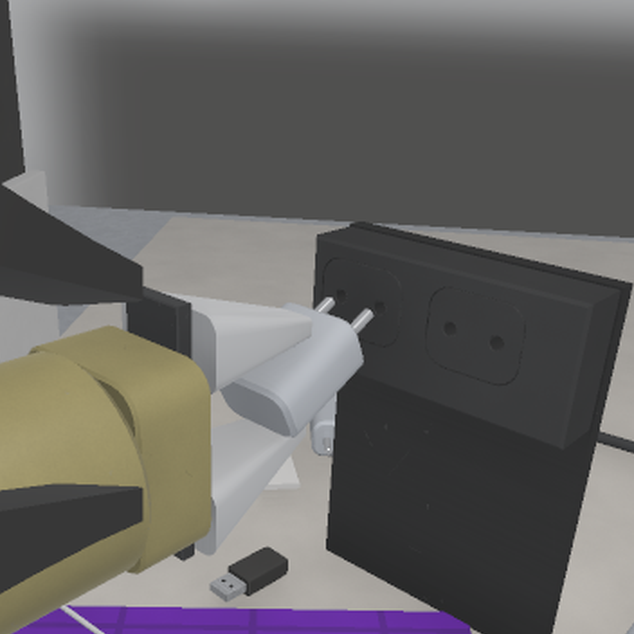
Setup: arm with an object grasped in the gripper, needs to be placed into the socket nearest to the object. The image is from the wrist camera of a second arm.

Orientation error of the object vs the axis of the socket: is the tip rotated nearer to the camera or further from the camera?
nearer
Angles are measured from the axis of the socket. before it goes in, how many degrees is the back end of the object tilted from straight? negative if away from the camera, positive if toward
-14°
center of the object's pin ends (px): (350, 306)
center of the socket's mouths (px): (359, 302)
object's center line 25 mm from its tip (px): (310, 347)
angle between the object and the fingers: 26°
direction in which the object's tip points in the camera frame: [0.63, -0.66, 0.40]
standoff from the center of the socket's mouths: 6.5 mm
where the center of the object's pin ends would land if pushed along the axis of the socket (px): (360, 302)
